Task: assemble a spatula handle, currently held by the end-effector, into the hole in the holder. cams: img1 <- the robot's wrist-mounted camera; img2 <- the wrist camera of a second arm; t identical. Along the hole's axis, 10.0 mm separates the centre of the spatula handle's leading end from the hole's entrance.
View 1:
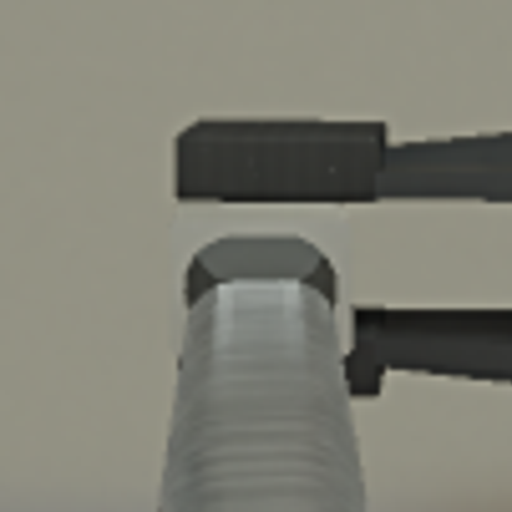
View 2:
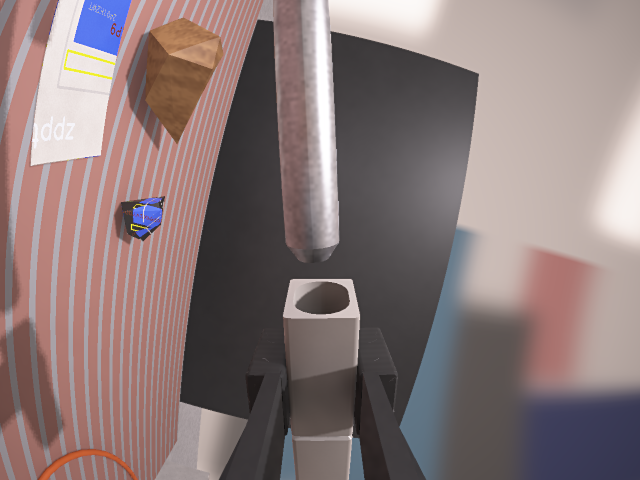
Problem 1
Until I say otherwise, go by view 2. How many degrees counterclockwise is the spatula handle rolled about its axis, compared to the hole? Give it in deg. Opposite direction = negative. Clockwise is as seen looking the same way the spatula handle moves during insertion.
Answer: 2.1
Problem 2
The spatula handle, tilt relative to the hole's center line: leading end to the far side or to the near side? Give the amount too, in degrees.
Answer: 0.1° to the near side
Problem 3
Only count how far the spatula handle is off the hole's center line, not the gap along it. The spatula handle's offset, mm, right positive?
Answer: -1.7 mm
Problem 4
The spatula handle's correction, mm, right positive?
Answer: 1.7 mm
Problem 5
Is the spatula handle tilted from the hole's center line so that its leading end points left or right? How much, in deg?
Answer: 2.3° right
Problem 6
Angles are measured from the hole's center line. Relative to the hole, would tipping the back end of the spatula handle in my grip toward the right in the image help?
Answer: Yes
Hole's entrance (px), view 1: (260, 289)
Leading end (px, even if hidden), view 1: (261, 323)
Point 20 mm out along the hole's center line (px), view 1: (261, 327)
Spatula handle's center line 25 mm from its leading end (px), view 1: (261, 389)
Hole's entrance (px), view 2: (321, 296)
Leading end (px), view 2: (313, 255)
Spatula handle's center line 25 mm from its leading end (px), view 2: (307, 140)
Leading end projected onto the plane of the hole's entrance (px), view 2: (313, 296)
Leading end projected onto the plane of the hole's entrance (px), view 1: (260, 304)
